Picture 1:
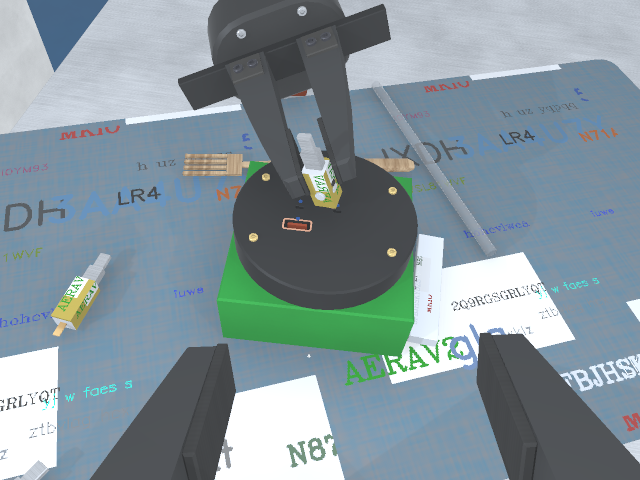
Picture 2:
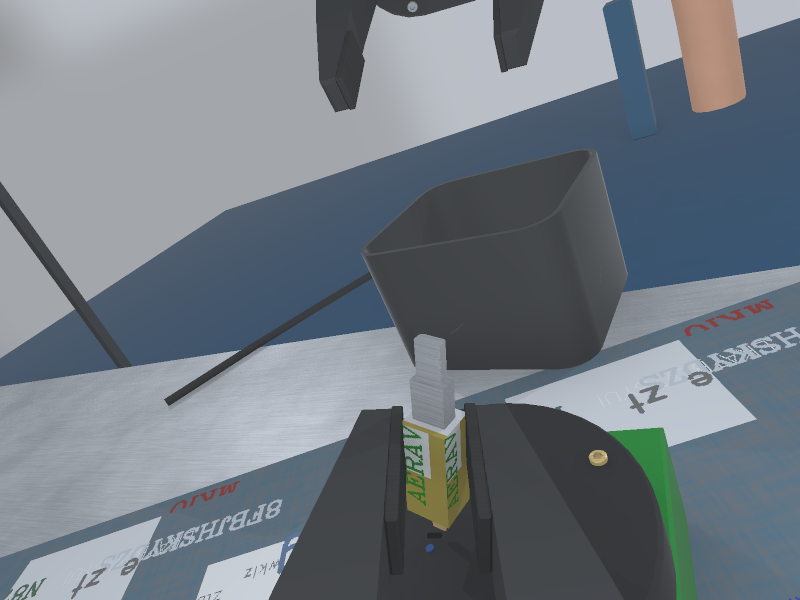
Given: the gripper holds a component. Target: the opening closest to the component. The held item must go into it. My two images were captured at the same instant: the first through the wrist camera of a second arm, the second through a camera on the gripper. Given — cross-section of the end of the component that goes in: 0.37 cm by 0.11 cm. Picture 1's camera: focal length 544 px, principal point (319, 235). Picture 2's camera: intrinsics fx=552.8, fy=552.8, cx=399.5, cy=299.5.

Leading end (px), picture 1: (332, 207)
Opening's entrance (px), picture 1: (336, 211)
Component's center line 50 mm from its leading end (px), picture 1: (305, 139)
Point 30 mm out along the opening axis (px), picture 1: (342, 169)
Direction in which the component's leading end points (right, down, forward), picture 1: [0.25, 0.54, 0.81]
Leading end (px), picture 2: (440, 527)
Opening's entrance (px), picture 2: (434, 535)
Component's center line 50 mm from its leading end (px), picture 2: (429, 348)
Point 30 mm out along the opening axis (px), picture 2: (386, 445)
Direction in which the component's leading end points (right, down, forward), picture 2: [0.07, 0.90, 0.43]
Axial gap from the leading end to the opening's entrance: 2.8 mm
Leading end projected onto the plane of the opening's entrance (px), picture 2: (444, 534)
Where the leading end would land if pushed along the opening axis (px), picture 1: (331, 211)

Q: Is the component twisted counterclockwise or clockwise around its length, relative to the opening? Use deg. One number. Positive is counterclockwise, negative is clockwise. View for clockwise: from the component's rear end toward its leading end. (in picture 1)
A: -14

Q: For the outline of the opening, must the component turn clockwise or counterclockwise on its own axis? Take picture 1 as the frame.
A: Counterclockwise

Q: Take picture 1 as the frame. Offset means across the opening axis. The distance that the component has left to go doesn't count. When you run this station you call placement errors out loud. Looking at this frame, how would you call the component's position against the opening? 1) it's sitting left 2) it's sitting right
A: 1

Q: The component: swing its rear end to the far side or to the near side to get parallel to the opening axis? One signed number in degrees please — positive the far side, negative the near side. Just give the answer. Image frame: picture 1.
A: 6

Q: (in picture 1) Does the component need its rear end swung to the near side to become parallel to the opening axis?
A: No

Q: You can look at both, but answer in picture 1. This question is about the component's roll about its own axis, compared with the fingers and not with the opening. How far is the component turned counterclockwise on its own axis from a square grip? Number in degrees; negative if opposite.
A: -32

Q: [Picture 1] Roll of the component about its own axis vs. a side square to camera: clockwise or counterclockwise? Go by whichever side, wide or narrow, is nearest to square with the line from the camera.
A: Clockwise

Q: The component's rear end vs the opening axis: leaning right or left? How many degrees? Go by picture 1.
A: Left, 17°

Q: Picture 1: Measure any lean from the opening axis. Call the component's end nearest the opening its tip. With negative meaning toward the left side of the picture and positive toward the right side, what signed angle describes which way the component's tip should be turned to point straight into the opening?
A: -17°

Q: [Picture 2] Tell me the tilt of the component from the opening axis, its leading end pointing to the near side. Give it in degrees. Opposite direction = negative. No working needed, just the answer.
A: -6

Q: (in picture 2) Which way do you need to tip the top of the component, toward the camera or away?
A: away
